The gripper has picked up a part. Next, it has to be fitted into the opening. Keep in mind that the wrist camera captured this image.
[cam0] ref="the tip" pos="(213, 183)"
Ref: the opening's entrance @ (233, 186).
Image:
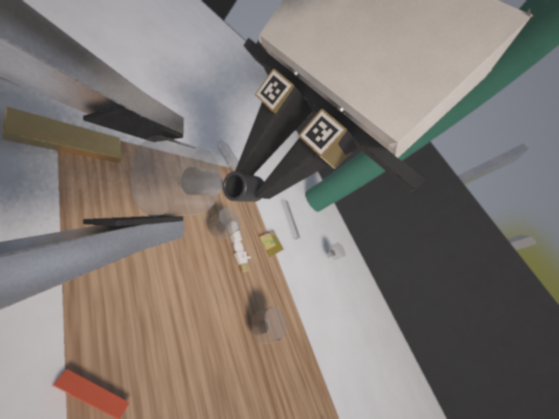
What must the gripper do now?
It's lined up and straight, so guide it straight in.
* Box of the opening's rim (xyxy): [224, 174, 242, 197]
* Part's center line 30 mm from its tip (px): (162, 177)
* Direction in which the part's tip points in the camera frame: [0.48, 0.00, 0.88]
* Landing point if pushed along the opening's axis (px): (233, 186)
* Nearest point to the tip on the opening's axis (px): (213, 183)
